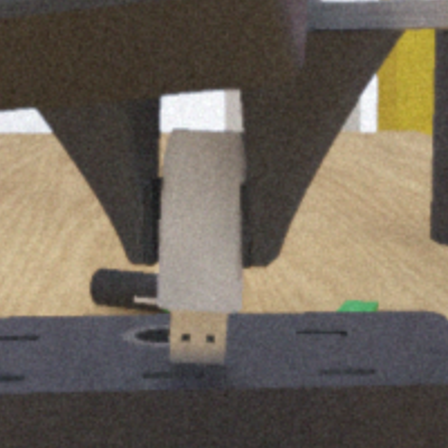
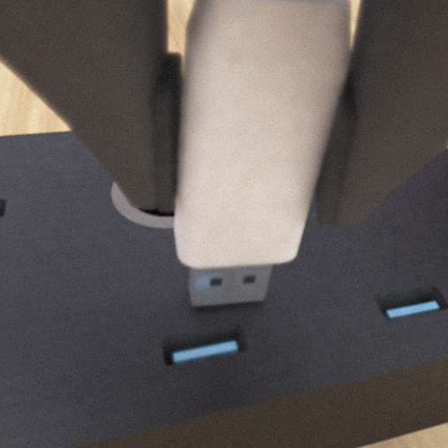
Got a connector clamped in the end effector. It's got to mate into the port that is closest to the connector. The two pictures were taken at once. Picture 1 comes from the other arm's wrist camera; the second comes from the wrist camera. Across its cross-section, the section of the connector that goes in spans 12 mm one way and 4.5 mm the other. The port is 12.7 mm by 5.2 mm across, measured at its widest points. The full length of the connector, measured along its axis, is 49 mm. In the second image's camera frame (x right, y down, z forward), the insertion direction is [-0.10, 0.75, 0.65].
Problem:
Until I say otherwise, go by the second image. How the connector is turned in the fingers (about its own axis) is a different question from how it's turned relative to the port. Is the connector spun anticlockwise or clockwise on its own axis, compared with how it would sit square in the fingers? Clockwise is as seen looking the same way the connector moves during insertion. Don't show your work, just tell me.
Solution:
Anticlockwise
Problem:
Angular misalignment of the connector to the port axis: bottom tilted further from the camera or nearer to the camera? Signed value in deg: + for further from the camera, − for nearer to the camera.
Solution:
-1.8
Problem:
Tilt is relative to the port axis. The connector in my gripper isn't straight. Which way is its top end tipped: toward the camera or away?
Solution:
Away from the camera.
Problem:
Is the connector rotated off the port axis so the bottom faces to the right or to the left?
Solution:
Left
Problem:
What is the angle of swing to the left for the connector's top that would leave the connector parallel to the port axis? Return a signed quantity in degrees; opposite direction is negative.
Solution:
2.5
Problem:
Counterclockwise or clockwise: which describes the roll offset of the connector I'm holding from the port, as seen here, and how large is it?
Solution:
Clockwise, 4.3°.
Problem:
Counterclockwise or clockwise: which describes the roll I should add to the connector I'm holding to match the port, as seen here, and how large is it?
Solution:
Counterclockwise, 4.3°.
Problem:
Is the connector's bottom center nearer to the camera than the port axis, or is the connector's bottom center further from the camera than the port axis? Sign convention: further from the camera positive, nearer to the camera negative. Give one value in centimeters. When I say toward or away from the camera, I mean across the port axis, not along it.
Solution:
0.9
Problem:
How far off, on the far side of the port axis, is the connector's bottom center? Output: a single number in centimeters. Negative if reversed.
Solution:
0.9
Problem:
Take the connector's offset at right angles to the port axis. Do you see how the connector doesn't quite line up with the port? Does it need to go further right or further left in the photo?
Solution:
It needs to go further left.
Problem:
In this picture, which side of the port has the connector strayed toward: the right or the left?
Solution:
It has strayed toward the right.
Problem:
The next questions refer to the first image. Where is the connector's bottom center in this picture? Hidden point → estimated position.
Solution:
(197, 362)
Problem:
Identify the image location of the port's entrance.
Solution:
(172, 375)
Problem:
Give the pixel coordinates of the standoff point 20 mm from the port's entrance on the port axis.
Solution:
(172, 280)
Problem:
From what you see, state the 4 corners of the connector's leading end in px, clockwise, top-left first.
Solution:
(169, 358), (225, 361), (225, 365), (168, 363)
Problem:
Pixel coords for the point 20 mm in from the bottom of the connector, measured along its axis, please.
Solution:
(201, 269)
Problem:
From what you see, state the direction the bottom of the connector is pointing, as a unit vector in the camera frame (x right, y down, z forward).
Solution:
[-0.05, 0.98, 0.17]
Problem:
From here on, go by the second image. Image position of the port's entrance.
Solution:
(204, 343)
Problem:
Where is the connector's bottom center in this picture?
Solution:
(226, 293)
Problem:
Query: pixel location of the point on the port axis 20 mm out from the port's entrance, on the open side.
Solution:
(209, 253)
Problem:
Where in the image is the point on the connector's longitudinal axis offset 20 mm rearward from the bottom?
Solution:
(241, 200)
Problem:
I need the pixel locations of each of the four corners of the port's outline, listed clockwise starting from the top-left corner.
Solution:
(159, 336), (240, 321), (249, 349), (165, 367)
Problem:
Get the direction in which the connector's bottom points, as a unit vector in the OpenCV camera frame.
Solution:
[-0.15, 0.77, 0.62]
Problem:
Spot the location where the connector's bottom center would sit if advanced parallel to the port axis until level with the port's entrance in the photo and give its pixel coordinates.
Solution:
(226, 295)
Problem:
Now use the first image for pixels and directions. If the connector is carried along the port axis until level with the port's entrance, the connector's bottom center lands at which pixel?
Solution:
(197, 365)
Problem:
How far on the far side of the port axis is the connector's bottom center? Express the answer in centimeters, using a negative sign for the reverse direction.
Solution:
0.8
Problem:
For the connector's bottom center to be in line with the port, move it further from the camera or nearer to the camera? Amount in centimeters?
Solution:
0.8 cm nearer
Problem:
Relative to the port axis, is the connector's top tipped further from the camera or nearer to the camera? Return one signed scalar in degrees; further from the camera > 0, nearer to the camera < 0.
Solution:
1.1
